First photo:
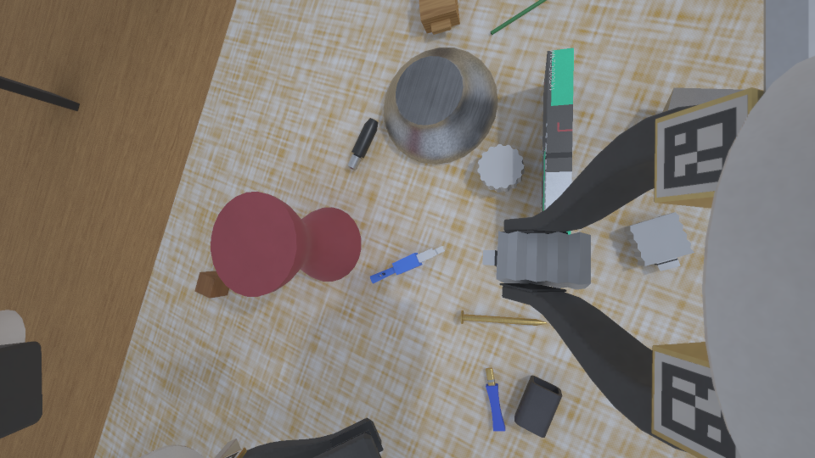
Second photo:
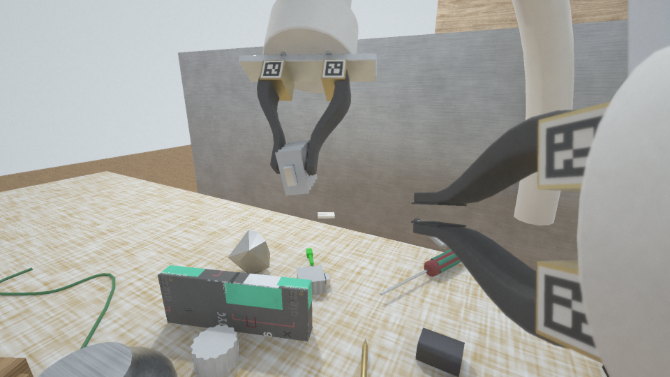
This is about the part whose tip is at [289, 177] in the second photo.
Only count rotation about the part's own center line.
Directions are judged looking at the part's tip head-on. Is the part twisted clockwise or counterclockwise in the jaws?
Counterclockwise
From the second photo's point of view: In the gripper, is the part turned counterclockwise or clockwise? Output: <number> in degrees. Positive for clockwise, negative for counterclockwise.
-9
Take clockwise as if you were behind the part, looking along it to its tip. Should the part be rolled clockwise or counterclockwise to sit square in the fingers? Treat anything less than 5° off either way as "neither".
Counterclockwise
